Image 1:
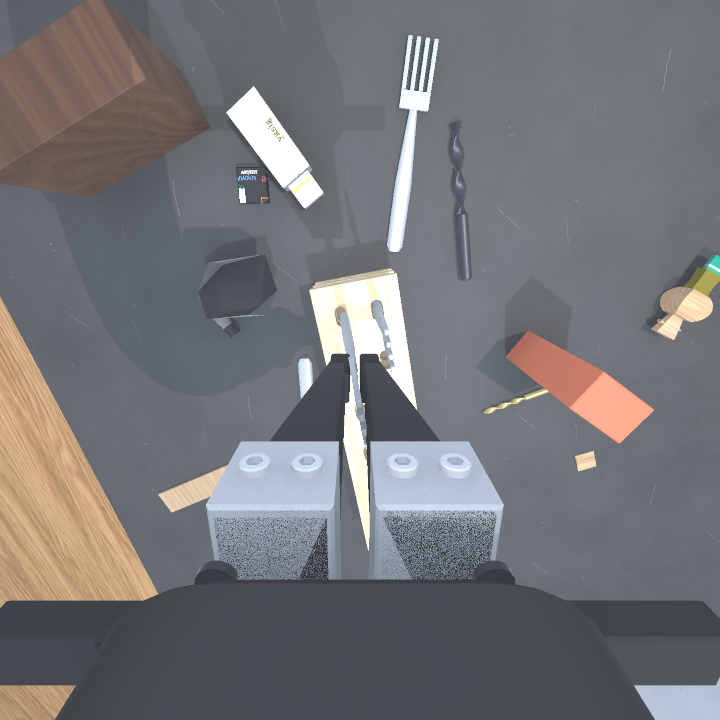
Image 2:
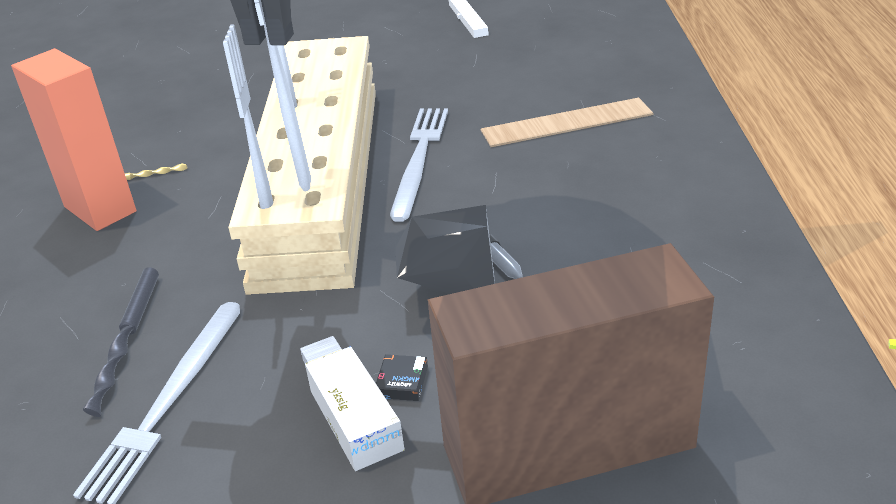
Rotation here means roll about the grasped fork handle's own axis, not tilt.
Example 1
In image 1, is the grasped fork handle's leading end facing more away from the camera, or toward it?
Away
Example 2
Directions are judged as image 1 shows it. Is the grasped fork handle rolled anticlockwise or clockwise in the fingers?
Anticlockwise
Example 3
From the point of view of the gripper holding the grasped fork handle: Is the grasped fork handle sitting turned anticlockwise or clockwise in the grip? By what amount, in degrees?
10 degrees anticlockwise
